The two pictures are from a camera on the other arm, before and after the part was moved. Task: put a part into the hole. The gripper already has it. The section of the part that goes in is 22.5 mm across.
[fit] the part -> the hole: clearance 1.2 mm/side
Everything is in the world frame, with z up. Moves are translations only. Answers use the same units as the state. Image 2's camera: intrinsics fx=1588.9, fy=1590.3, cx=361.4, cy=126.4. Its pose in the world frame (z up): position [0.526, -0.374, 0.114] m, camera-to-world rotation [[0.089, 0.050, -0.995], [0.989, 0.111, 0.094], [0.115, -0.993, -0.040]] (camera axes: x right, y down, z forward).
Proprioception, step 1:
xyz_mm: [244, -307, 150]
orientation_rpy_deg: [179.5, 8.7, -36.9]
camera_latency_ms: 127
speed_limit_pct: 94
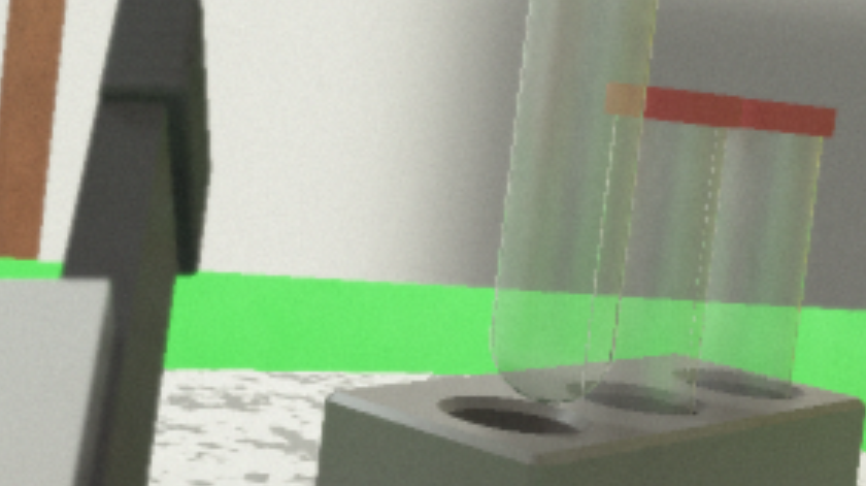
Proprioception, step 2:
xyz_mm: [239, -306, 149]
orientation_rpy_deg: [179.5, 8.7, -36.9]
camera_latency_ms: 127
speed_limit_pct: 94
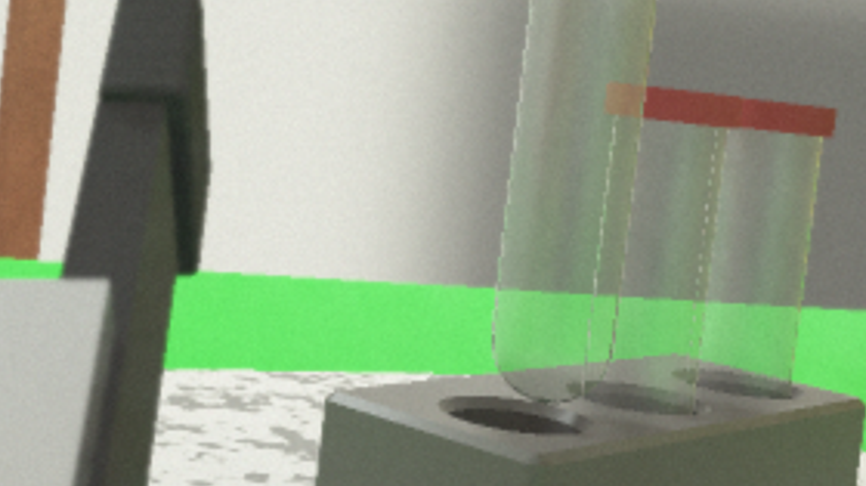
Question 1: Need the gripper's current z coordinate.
149
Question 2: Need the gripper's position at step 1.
[244, -307, 150]
